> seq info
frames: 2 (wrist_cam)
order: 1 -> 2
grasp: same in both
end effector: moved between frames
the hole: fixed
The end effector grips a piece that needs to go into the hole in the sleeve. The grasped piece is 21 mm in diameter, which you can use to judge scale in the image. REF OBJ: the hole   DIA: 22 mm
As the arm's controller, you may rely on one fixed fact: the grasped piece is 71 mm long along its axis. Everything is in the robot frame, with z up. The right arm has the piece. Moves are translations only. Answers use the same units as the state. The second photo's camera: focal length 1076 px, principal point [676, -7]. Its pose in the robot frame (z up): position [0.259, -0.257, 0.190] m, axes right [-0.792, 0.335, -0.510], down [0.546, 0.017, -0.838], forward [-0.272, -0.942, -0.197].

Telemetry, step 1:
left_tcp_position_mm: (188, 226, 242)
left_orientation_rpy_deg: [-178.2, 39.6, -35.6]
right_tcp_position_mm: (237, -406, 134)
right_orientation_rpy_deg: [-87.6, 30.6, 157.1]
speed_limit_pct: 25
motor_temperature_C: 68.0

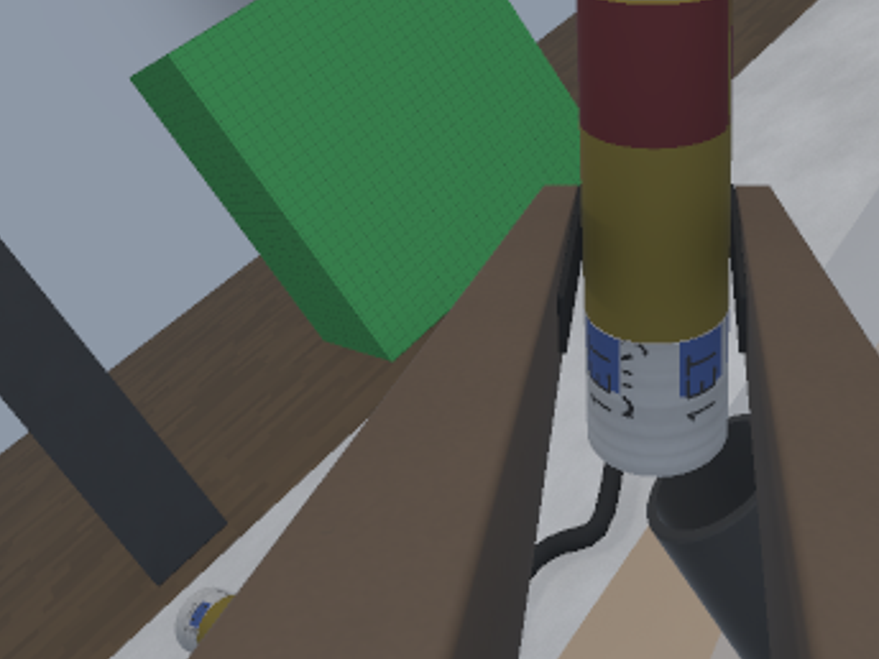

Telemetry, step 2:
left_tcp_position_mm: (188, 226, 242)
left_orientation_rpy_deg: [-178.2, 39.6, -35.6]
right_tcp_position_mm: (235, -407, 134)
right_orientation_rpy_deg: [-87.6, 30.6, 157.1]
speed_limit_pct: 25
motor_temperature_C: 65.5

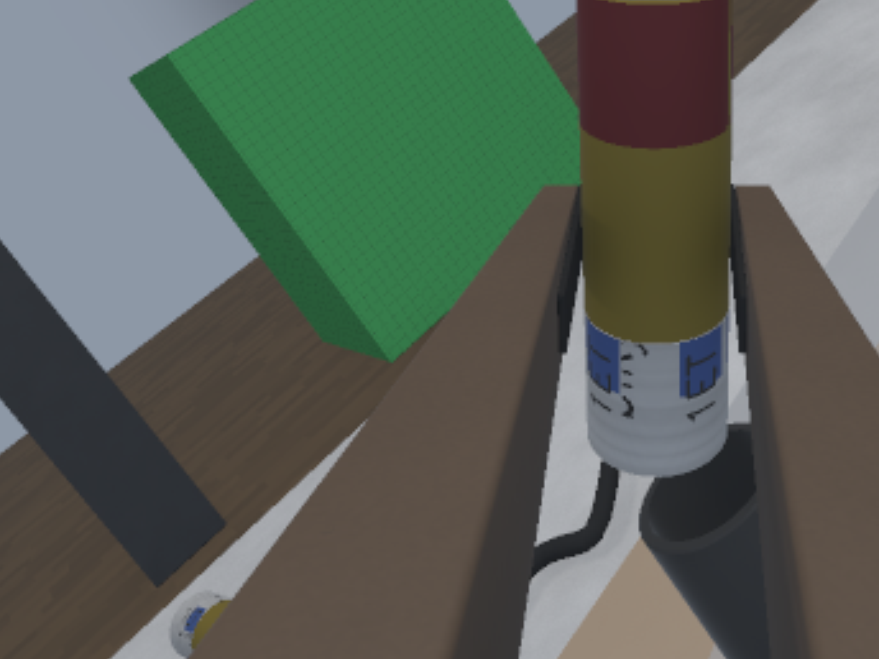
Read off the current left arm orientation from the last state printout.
[-178.2, 39.6, -35.6]
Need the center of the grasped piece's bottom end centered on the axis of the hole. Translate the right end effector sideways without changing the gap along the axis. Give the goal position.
(233, -413, 134)
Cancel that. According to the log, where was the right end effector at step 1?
(237, -406, 134)
